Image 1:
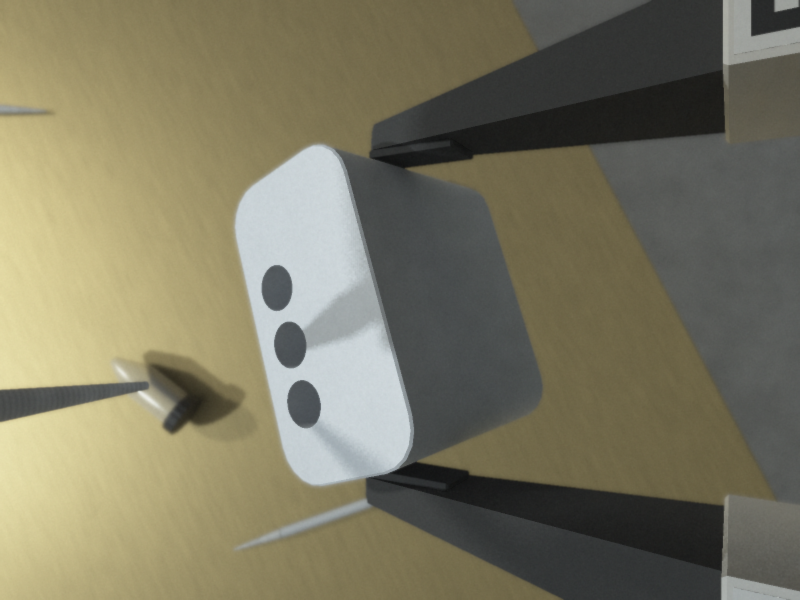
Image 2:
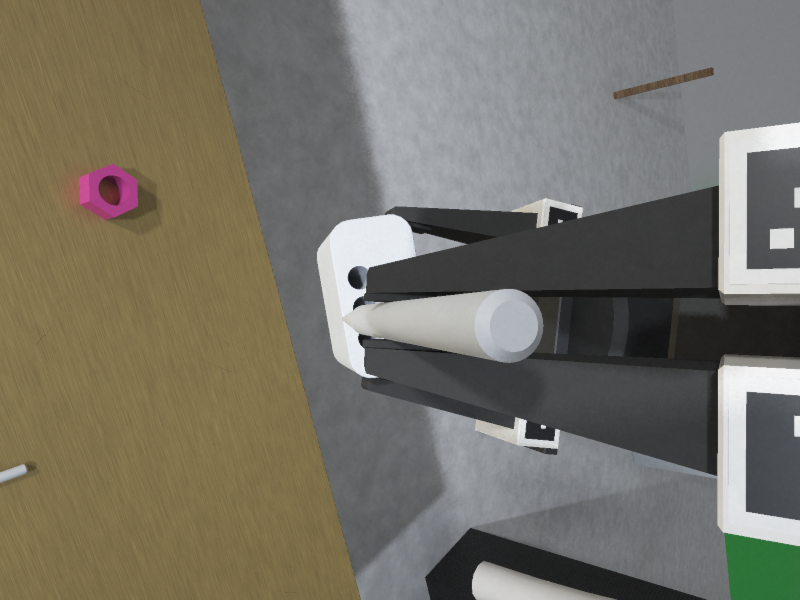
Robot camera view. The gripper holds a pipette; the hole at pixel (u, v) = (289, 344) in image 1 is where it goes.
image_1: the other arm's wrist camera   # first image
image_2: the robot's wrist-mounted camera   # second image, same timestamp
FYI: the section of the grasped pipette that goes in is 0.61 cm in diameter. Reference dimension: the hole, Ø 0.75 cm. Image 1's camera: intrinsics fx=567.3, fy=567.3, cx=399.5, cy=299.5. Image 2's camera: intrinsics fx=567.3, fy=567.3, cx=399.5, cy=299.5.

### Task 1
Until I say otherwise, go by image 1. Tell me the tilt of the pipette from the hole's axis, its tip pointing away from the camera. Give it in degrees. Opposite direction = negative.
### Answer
-1
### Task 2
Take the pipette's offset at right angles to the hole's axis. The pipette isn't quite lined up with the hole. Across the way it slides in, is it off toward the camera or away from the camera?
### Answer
away
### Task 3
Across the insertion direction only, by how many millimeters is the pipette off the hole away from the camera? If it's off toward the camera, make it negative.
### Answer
+9.0 mm
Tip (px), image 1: [147, 385]
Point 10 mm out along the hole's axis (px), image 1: [237, 350]
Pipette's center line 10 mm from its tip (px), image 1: [71, 395]
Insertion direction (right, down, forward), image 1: [0.60, -0.01, 0.80]
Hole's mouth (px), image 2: [364, 307]
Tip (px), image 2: [344, 318]
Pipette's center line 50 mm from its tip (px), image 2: [378, 320]
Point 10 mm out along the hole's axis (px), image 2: [370, 307]
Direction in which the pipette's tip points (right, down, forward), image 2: [-0.23, 0.03, 0.97]
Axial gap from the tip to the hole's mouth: 19.0 mm
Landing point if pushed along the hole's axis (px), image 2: [335, 318]
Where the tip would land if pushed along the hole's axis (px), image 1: [255, 370]
